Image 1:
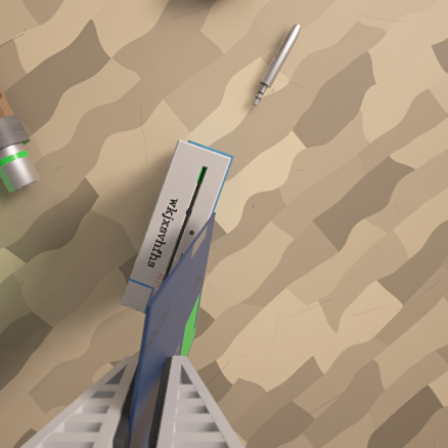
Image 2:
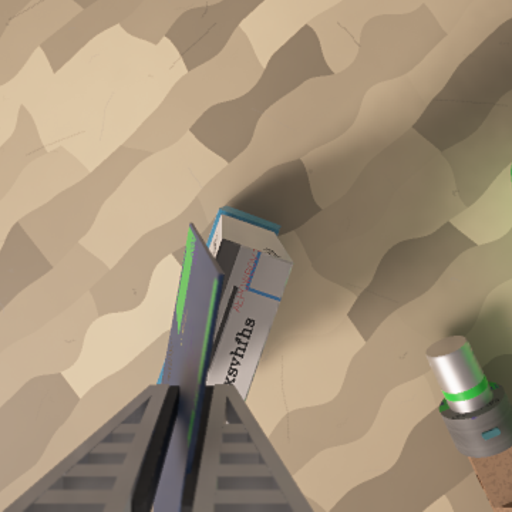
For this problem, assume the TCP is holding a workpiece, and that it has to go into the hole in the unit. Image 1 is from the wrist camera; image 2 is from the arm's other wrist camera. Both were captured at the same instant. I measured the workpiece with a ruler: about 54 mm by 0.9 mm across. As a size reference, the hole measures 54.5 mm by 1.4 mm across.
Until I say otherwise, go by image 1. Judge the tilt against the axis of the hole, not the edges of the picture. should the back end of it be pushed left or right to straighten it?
right
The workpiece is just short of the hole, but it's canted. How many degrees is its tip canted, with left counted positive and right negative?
-5.8°
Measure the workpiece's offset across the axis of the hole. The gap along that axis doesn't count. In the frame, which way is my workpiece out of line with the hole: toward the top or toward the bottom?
bottom
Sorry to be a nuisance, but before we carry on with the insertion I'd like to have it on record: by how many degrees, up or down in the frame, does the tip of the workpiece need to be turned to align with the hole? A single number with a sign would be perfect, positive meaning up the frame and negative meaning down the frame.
-3.1°
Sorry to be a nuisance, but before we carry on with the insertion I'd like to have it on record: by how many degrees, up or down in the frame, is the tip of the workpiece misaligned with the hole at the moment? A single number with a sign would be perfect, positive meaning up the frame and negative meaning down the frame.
+3.1°
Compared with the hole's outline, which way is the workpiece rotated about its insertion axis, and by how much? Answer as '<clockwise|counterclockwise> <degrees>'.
counterclockwise 9.7
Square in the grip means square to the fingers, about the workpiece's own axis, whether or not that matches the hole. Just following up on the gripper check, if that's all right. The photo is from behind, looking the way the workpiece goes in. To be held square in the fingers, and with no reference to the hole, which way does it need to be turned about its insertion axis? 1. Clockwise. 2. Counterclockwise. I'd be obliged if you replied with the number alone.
2
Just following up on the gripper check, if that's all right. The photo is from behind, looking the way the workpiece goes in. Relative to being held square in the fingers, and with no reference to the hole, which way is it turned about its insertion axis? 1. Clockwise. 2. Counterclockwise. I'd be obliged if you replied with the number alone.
1
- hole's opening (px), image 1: (182, 229)
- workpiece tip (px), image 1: (203, 276)
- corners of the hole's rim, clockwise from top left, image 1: (202, 168), (205, 169), (163, 288), (160, 287)
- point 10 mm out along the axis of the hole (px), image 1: (179, 234)
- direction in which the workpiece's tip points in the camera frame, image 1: [0.17, -0.09, 0.98]
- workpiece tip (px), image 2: (174, 314)
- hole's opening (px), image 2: (205, 374)
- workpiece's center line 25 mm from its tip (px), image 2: (176, 340)
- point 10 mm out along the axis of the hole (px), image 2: (204, 389)
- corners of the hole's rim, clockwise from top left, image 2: (233, 288), (237, 290), (177, 461), (172, 459)
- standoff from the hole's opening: 3 mm
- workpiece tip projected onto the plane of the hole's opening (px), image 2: (175, 311)
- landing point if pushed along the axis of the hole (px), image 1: (204, 274)
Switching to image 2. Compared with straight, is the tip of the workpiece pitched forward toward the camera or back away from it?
The tip is pitched back away from the camera.
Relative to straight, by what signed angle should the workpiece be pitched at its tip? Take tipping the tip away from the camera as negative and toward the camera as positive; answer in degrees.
+3.9°
